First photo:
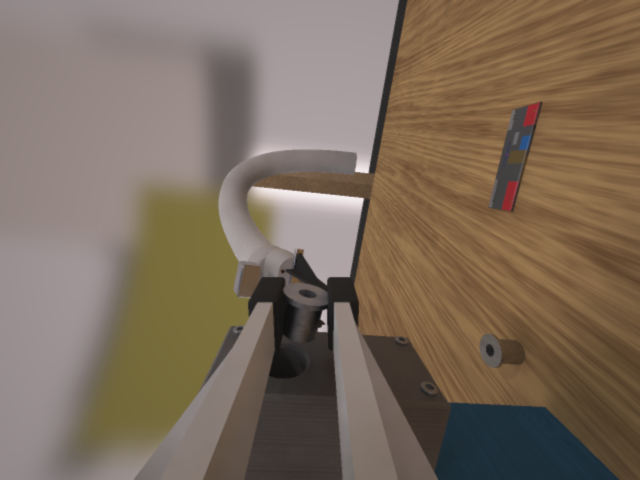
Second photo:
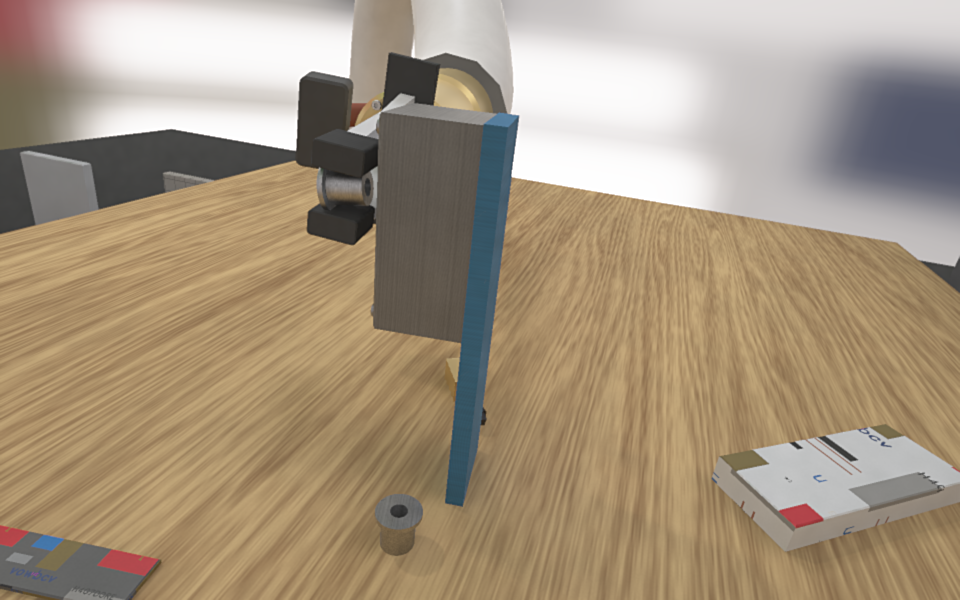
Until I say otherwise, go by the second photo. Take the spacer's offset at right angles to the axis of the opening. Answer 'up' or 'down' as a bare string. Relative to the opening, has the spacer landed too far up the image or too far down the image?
down
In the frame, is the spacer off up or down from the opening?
down
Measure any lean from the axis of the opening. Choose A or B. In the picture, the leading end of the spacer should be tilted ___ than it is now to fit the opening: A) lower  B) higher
A
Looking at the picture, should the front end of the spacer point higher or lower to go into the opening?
lower
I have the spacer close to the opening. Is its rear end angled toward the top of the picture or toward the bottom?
Bottom
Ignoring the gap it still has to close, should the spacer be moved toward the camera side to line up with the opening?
No
